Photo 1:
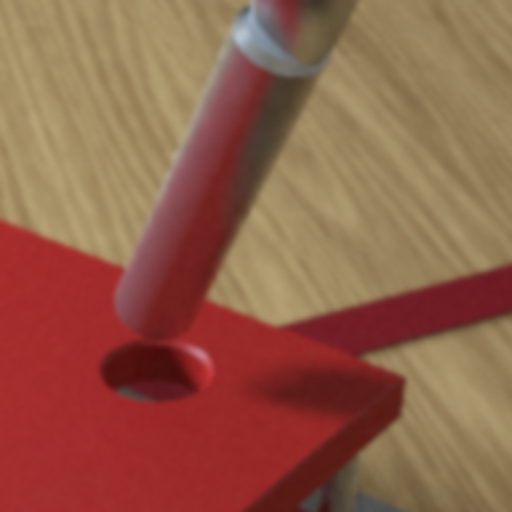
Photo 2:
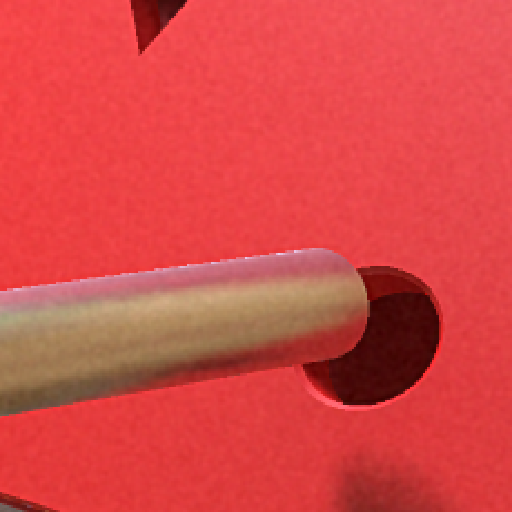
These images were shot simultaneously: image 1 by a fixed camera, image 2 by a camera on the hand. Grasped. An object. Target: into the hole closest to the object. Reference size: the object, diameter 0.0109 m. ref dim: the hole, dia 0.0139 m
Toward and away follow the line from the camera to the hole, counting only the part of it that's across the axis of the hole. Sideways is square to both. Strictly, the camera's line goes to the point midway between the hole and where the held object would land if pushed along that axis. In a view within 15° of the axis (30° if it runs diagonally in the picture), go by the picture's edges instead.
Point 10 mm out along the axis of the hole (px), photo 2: (313, 307)

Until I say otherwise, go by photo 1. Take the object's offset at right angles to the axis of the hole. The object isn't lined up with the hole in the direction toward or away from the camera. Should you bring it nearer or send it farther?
Nearer

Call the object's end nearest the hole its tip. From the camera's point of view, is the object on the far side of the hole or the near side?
The far side
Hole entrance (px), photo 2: (364, 337)
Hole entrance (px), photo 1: (156, 369)

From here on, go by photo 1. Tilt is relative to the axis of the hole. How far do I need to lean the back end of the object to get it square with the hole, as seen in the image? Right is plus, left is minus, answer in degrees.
-15°

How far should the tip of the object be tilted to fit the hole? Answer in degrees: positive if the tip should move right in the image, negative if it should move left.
+15°
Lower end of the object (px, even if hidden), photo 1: (152, 310)
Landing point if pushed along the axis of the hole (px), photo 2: (371, 328)
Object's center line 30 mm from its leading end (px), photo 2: (87, 339)
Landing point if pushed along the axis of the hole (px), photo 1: (151, 365)
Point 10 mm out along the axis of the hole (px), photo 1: (157, 305)

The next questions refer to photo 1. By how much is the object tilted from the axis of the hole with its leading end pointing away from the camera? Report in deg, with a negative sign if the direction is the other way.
22

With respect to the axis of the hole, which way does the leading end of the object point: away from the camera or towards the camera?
Away
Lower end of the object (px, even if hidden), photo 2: (327, 302)
